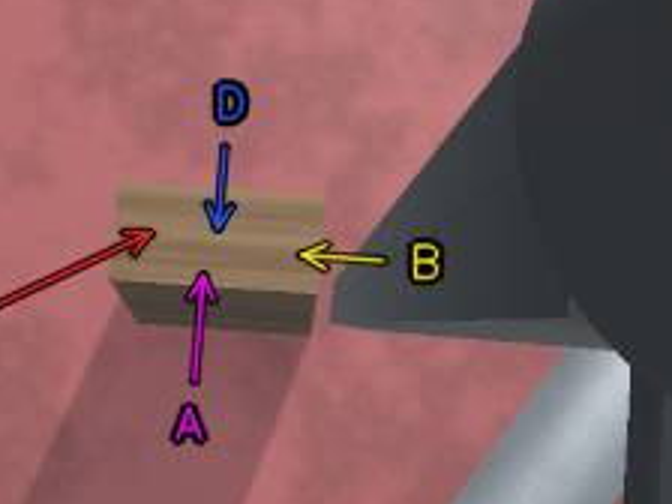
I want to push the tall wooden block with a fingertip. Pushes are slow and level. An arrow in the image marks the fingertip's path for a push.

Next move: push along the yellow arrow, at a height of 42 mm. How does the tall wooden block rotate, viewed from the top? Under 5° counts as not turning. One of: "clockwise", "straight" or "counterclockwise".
straight
